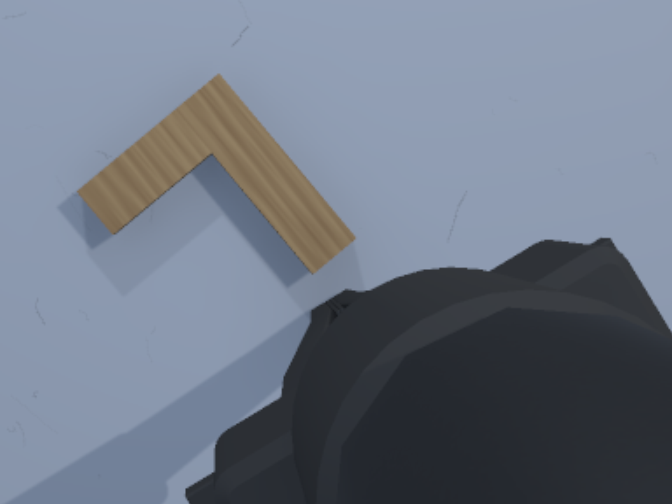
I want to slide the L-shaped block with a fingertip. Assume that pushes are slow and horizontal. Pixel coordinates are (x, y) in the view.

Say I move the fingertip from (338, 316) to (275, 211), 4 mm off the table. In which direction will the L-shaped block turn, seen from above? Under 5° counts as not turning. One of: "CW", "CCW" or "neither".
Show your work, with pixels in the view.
In the view, it goes mostly up.
The center of mass is at (220, 173).
The push's line passes right of the center of mass.
Pushing up, right of the center of mass, turns it counterclockwise.
Answer: CCW
